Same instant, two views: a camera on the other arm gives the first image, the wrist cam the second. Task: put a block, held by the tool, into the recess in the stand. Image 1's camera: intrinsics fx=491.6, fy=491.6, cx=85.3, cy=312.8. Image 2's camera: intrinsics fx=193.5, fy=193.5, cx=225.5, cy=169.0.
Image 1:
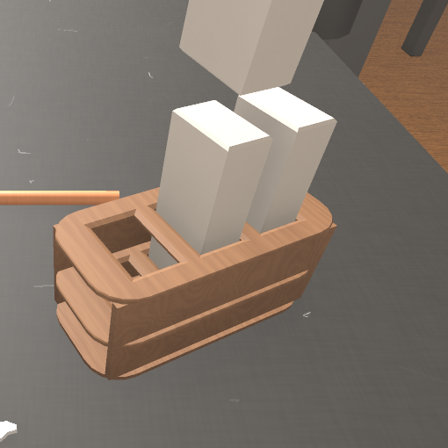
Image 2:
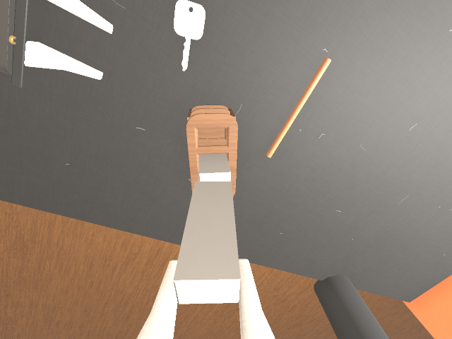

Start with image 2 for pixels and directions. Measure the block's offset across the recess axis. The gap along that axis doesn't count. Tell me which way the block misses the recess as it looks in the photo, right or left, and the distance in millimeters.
Left, 4.0 millimeters
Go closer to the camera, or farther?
Closer.
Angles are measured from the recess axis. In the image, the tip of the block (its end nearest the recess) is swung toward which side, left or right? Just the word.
right
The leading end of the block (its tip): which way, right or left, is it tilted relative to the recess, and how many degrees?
Right, 4.9°
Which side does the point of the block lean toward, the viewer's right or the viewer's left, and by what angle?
The viewer's right, 4.9°
